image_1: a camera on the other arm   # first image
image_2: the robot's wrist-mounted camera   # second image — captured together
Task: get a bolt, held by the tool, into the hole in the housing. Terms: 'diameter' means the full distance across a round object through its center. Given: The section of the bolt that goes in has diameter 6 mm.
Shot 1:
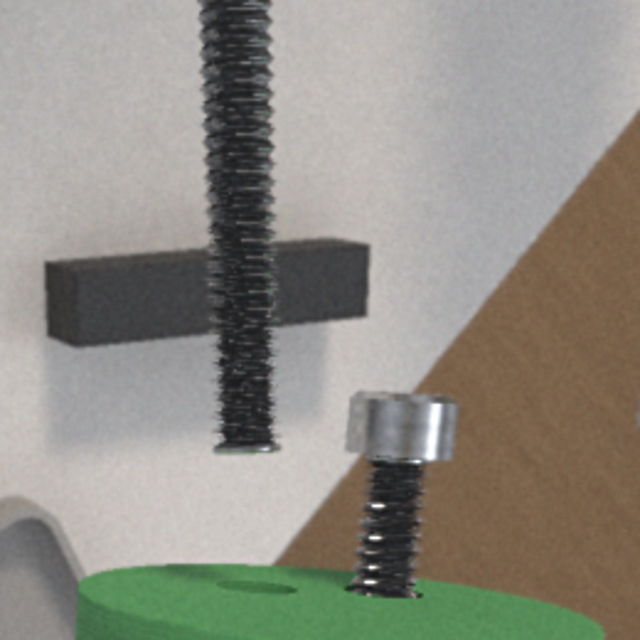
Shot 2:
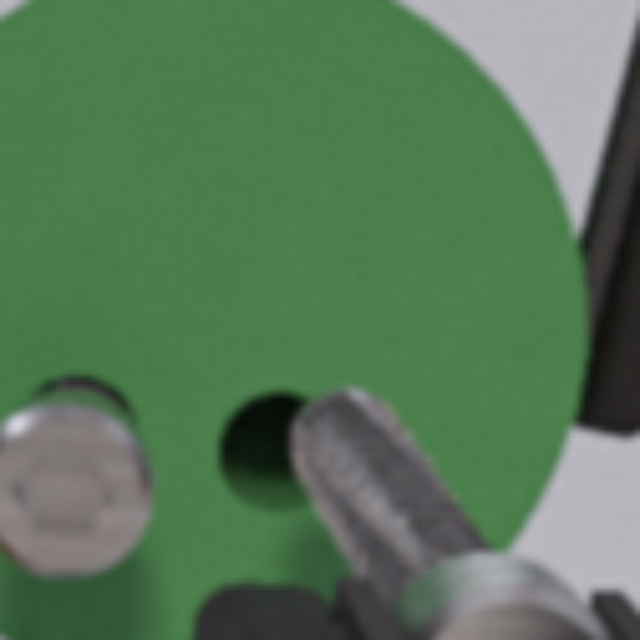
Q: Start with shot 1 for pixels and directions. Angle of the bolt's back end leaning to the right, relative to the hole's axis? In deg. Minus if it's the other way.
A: -7

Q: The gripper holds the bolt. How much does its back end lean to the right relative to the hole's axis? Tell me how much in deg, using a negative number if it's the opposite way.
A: -7

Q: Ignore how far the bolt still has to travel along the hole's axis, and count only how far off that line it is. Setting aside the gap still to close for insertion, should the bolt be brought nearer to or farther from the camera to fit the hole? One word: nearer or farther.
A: farther

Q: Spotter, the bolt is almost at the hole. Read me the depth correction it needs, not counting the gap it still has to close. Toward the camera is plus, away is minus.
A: -3.8 mm

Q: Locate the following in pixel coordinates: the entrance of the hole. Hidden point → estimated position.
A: (257, 587)

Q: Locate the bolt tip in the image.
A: (247, 452)

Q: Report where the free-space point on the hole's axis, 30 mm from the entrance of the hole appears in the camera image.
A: (290, 226)

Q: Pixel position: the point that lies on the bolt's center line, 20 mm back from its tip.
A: (240, 199)

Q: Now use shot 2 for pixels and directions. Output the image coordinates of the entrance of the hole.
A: (279, 452)

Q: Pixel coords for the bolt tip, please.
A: (344, 440)

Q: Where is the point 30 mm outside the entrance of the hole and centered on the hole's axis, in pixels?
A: (292, 564)

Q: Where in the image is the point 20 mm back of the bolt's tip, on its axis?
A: (406, 537)

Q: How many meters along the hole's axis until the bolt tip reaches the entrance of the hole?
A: 0.0116 m

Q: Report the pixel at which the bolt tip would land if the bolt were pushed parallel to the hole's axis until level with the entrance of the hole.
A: (335, 404)

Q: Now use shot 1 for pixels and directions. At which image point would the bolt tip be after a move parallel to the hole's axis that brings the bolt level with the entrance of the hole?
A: (234, 591)
